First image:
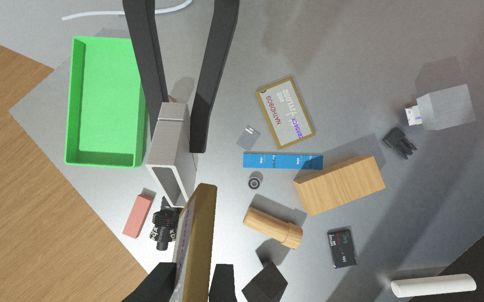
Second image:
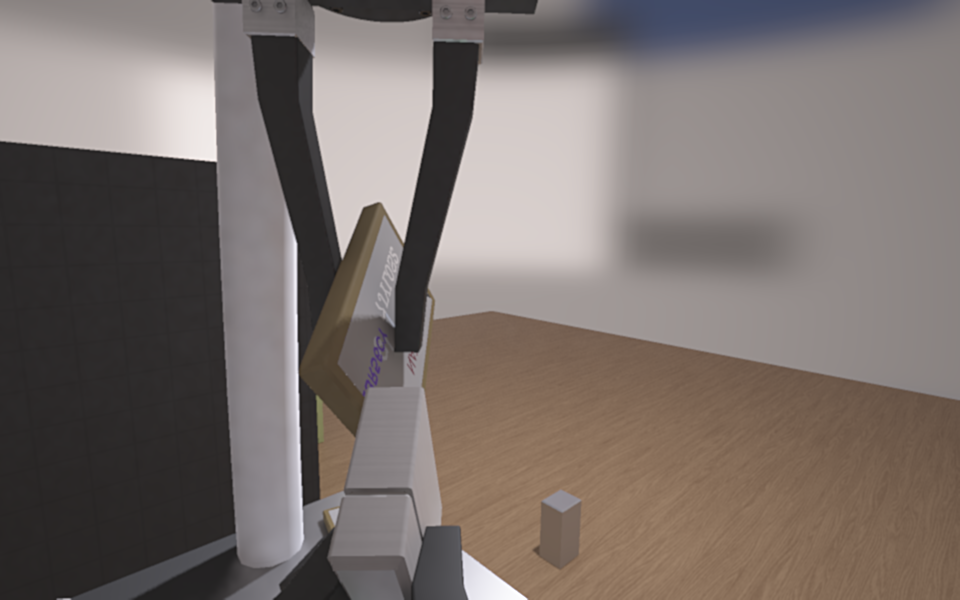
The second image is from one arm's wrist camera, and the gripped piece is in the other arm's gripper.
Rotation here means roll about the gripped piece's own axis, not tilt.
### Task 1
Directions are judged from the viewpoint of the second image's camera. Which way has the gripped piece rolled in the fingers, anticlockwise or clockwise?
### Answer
Anticlockwise
